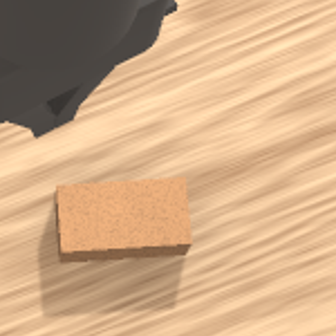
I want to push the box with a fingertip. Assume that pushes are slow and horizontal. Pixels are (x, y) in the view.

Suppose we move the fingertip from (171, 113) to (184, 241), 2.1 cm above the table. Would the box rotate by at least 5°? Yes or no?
Yes
